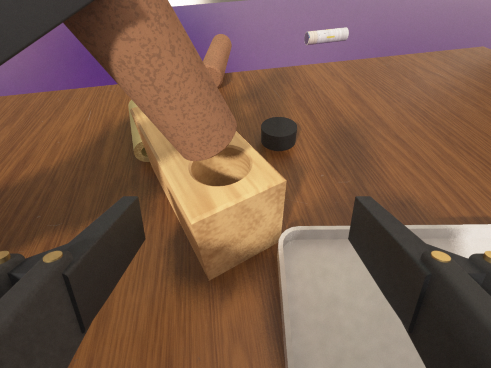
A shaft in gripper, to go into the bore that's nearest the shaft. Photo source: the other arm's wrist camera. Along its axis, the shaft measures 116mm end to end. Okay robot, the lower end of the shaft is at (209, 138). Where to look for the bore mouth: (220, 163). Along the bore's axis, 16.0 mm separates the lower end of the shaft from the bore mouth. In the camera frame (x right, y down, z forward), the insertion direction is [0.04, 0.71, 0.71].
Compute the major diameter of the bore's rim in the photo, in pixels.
60
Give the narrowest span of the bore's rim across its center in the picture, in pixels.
39
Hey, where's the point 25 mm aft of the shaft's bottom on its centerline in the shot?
(177, 94)
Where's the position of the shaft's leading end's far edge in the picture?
(206, 123)
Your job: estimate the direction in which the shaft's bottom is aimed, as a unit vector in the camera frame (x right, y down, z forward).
[0.38, 0.55, 0.74]
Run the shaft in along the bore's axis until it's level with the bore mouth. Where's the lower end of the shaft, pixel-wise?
(214, 165)
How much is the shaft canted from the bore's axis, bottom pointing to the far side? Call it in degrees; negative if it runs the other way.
4
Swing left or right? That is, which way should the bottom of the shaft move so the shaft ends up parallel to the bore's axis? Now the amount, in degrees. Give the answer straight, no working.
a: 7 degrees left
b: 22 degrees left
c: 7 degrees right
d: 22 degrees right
b
